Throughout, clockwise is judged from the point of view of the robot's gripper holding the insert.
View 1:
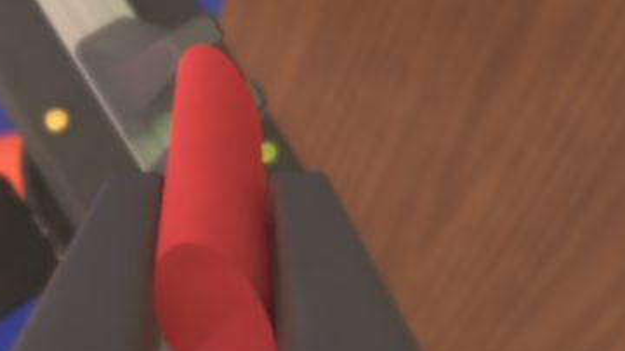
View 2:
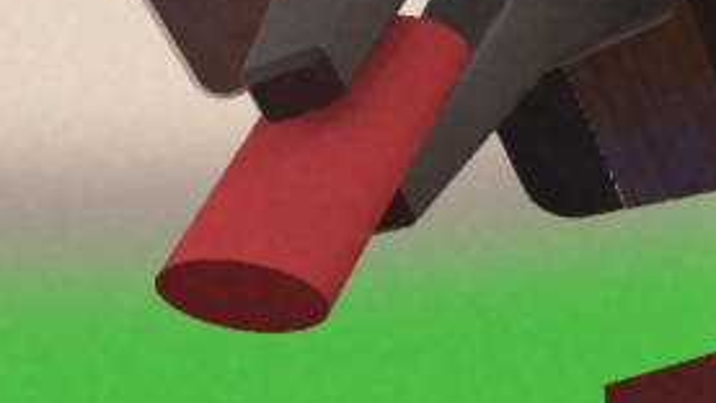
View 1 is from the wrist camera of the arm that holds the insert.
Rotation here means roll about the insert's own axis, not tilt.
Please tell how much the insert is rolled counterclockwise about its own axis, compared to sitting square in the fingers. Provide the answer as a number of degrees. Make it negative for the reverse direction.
18.9
